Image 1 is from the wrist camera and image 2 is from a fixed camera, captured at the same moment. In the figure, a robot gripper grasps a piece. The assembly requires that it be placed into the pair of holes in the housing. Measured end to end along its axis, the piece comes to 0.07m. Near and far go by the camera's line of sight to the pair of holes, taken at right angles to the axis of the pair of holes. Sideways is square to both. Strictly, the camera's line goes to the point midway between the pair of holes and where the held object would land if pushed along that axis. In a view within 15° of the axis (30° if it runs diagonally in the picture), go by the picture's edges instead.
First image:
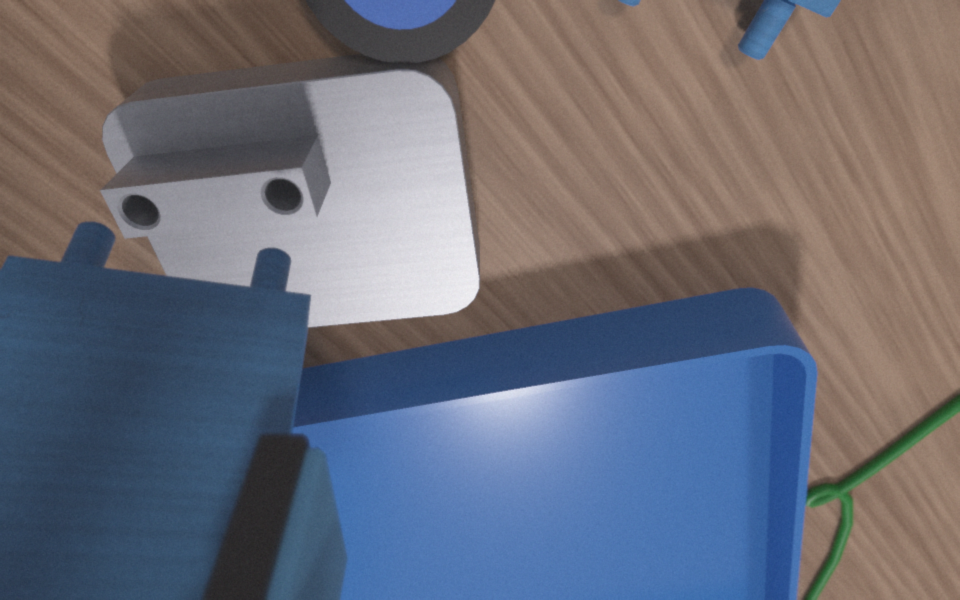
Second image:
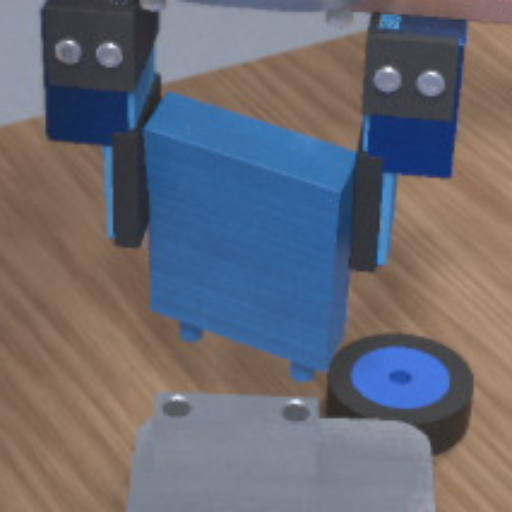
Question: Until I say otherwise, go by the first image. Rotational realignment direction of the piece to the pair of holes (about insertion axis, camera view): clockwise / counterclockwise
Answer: counterclockwise

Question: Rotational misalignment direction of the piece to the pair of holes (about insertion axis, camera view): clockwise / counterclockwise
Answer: clockwise

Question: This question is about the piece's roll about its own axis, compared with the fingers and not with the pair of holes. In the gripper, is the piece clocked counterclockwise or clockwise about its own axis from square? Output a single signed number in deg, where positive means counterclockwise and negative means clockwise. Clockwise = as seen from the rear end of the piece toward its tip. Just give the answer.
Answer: -14.9

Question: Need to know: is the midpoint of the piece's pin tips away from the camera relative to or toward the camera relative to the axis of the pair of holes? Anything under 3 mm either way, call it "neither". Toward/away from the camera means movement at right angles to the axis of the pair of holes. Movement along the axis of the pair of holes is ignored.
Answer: neither

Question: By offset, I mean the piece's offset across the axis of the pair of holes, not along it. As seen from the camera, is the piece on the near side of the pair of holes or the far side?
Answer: near

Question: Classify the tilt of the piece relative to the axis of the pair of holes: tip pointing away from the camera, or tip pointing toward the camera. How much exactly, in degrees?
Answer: 10.8 degrees toward

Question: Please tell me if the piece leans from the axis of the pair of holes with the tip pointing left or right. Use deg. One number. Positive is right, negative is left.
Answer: -11.6

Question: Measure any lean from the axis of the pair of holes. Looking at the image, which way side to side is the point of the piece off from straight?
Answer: Left
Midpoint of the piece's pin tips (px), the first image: x=188, y=244
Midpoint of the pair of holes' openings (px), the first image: x=210, y=204
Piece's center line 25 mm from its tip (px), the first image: x=146, y=374
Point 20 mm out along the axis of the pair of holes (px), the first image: x=168, y=264
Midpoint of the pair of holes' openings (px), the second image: x=236, y=408
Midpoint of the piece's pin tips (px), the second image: x=246, y=353
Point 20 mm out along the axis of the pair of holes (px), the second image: x=238, y=339
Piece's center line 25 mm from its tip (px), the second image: x=248, y=284
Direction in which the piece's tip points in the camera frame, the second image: [0.00, 0.62, 0.79]
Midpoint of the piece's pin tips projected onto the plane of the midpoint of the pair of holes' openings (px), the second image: x=244, y=406
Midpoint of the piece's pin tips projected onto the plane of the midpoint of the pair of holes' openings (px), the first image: x=218, y=199
